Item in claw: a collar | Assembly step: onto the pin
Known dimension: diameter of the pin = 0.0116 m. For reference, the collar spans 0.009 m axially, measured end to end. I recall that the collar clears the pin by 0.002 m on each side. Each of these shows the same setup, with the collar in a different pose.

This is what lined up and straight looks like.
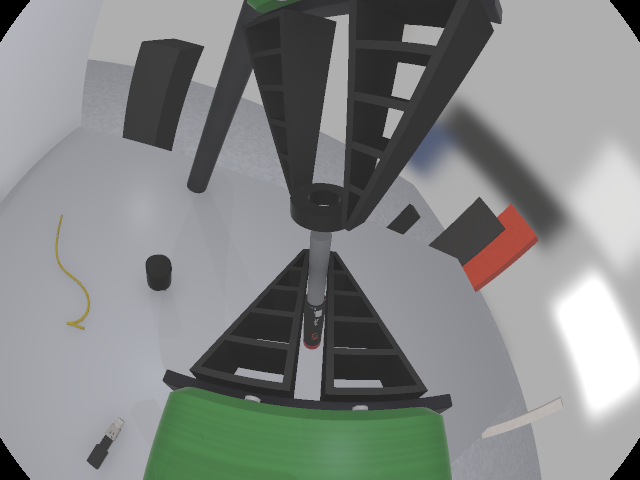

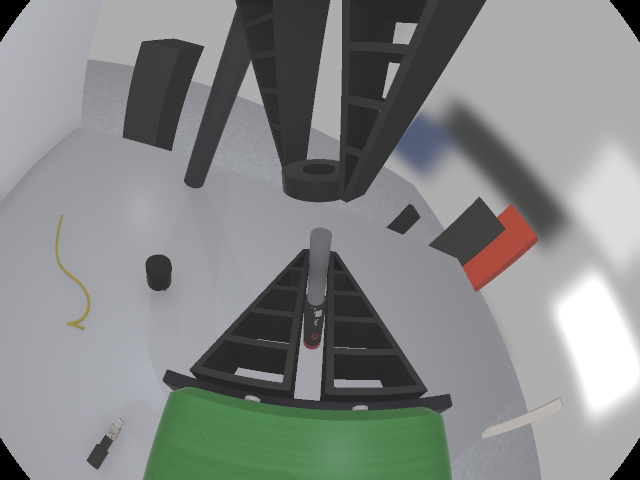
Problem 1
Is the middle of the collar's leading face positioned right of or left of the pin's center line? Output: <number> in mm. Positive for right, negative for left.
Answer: -2.9
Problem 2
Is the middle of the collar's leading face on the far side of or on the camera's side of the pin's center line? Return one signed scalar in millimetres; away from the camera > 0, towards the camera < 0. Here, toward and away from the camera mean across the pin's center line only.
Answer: -3.3
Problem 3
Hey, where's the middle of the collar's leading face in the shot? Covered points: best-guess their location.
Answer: (318, 186)
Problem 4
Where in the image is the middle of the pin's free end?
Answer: (321, 234)
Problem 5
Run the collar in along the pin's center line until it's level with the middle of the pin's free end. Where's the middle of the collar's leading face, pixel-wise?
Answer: (315, 237)
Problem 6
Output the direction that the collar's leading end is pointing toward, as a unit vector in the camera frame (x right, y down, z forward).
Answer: [0.00, 0.82, 0.58]
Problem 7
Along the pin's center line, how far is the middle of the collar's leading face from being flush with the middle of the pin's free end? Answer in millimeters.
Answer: 29.3 mm

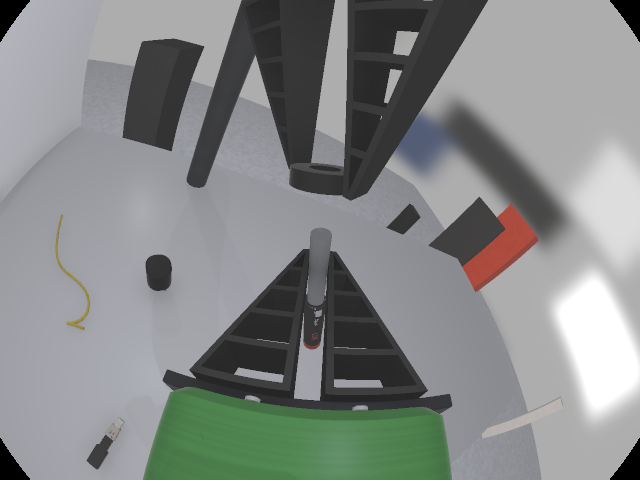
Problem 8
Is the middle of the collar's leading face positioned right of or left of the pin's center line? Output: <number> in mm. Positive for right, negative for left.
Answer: -0.9
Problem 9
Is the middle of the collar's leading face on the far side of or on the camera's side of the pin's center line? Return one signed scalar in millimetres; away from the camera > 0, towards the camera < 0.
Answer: 1.9
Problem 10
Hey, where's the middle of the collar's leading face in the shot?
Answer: (323, 185)
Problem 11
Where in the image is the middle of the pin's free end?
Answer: (321, 234)
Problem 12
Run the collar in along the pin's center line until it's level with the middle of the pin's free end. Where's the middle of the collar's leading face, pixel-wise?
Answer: (319, 231)
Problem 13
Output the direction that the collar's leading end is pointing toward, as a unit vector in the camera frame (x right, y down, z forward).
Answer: [-0.10, 0.89, 0.44]
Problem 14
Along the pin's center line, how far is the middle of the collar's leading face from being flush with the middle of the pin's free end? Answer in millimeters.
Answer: 27.3 mm

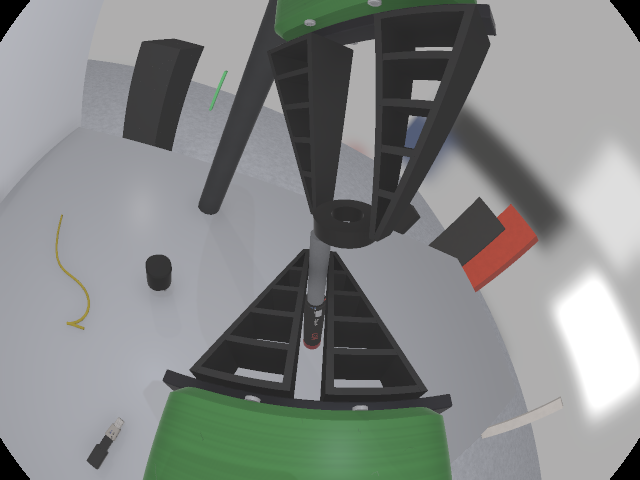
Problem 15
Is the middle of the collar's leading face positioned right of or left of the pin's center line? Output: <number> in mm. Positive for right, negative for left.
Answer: 12.6
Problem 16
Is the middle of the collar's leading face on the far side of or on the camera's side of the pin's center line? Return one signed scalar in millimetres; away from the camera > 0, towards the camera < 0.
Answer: -4.9
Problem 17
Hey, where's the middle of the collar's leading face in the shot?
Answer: (346, 229)
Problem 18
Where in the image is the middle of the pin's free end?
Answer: (321, 234)
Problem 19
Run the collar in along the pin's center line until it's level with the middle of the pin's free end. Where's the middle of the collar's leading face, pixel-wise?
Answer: (344, 243)
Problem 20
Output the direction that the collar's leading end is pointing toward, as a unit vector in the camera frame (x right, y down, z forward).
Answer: [0.01, 0.82, 0.57]
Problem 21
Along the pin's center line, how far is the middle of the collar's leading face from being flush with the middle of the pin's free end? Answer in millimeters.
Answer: 8.8 mm

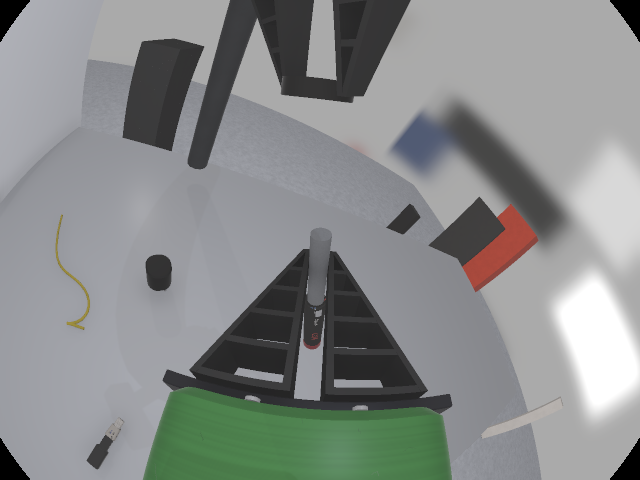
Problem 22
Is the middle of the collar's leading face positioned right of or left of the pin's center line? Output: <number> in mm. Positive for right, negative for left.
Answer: -6.7
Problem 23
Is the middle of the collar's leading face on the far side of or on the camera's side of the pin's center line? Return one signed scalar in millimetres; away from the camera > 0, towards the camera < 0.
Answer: 12.7
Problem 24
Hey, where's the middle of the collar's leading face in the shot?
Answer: (316, 97)
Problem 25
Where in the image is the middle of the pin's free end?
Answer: (321, 234)
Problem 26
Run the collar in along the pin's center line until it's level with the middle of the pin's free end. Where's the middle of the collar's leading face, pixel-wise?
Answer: (310, 219)
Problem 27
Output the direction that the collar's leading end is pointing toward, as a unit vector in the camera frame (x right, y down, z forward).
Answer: [-0.13, 0.80, 0.59]
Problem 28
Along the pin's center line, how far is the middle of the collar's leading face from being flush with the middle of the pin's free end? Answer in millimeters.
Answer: 67.4 mm

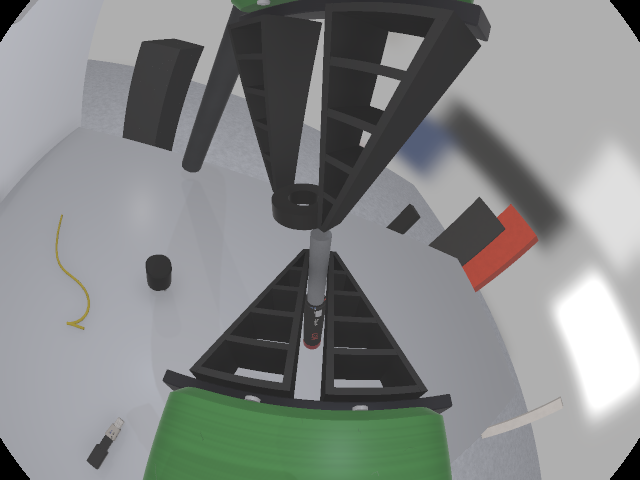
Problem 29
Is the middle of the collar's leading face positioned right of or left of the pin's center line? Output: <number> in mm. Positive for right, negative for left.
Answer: -10.1
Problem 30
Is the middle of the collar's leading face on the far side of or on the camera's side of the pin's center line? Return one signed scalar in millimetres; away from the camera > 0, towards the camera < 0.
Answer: 5.6
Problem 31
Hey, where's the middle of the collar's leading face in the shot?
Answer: (303, 211)
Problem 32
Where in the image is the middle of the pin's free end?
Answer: (321, 234)
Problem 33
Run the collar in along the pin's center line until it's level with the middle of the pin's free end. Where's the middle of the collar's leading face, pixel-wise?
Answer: (302, 226)
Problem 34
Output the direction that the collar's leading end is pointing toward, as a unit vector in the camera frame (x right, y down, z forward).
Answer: [-0.06, 0.77, 0.64]
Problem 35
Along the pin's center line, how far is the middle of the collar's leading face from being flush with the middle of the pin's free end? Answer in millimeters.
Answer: 9.9 mm
